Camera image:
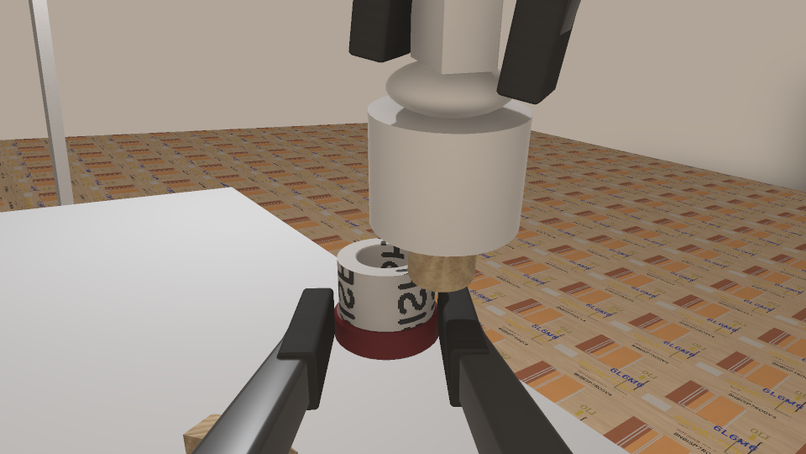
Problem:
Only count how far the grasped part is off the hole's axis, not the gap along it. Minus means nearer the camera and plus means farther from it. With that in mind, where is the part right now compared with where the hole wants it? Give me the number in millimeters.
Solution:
-17 mm
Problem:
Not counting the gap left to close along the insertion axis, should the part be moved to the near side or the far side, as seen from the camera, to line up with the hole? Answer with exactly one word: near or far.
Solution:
far
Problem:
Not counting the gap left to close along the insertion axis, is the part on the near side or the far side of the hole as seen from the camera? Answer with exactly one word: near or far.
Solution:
near
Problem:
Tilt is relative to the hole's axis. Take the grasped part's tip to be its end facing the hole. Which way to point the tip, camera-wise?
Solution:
Toward the camera.
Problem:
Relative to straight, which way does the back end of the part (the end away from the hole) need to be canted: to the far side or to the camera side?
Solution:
Far side
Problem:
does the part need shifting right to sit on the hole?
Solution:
no
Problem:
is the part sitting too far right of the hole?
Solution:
yes
